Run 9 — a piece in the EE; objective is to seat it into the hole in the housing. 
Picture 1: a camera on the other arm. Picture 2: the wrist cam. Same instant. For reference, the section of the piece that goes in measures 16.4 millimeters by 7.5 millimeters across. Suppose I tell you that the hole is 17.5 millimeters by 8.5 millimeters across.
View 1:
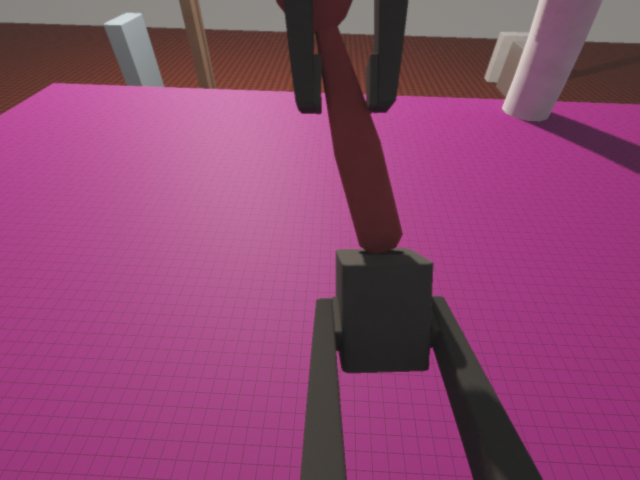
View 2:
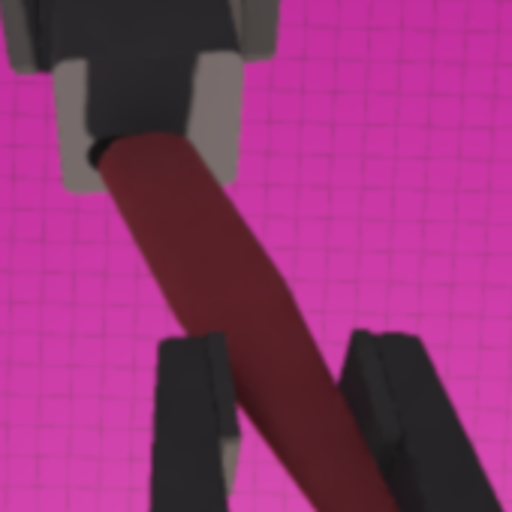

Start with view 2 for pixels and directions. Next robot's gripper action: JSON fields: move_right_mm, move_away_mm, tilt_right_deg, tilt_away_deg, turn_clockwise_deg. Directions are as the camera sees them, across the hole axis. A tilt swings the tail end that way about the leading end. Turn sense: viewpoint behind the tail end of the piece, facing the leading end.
{"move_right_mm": -0.1, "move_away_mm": 3.1, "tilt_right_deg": -16, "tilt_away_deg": 4, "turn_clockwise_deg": -3}

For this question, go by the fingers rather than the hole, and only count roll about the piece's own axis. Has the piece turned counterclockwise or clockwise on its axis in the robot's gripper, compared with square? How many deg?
0.8 degrees counterclockwise
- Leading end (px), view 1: (383, 249)
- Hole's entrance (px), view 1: (381, 252)
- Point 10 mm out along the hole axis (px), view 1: (382, 226)
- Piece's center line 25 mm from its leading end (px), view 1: (366, 183)
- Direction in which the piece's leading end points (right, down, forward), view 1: [0.28, 0.93, 0.23]
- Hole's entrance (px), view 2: (138, 154)
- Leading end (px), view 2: (138, 146)
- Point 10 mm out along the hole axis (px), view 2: (142, 195)
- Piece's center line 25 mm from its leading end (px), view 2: (195, 241)
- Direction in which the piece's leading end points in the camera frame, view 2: [-0.30, -0.55, 0.78]
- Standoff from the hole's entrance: 1.5 mm
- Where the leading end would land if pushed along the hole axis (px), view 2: (137, 140)
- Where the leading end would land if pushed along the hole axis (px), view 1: (383, 253)

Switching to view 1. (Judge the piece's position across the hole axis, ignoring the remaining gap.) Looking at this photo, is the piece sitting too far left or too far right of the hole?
It's sitting too far right.
